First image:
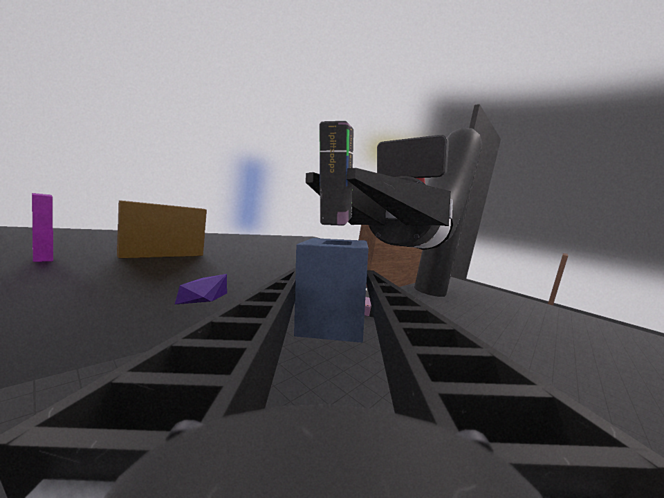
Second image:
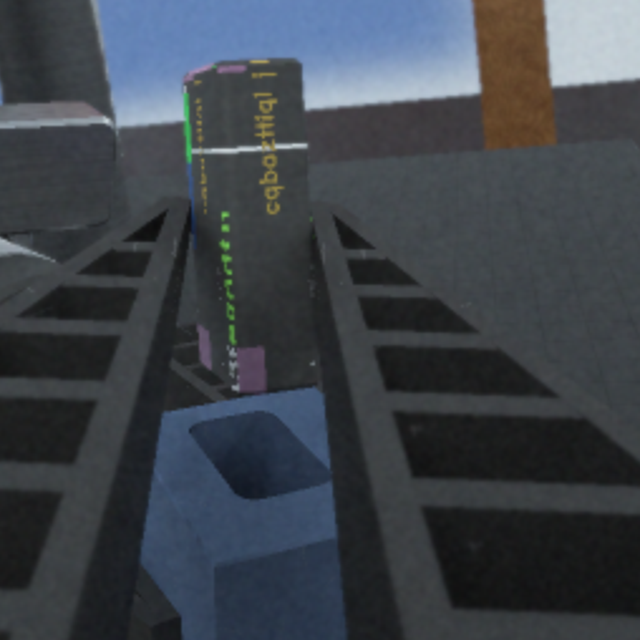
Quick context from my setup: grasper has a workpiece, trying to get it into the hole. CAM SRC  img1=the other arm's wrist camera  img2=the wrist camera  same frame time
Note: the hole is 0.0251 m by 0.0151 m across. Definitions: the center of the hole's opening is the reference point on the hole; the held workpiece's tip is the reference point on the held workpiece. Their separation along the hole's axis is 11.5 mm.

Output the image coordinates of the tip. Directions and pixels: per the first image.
(336, 221)
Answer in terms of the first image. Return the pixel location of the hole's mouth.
(337, 242)
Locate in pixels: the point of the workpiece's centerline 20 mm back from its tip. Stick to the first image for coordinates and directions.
(337, 182)
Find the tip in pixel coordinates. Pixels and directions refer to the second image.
(258, 375)
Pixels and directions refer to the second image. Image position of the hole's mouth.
(256, 451)
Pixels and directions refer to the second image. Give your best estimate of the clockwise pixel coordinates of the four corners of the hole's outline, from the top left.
(183, 425), (268, 408), (340, 481), (242, 503)
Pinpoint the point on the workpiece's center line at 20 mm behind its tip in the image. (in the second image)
(250, 243)
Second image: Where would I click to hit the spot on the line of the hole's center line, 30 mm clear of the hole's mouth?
(254, 261)
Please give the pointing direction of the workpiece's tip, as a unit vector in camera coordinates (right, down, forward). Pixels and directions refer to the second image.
[0.07, 1.00, -0.02]
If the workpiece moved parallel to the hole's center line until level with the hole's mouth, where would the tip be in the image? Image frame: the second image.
(259, 445)
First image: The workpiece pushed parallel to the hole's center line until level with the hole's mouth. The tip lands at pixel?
(335, 242)
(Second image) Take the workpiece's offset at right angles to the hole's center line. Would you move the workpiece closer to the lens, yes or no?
Yes
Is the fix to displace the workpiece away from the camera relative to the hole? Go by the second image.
No
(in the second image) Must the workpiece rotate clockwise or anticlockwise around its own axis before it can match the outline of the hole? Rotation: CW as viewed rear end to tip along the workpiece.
anticlockwise
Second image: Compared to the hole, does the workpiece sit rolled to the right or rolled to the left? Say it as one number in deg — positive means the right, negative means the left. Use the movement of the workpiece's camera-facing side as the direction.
-5
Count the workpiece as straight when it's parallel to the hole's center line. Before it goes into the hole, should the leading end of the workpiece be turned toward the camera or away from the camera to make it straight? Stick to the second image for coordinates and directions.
away
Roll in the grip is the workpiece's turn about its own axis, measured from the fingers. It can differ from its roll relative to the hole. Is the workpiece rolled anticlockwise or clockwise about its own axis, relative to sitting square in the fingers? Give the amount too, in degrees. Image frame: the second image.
anticlockwise, 17°
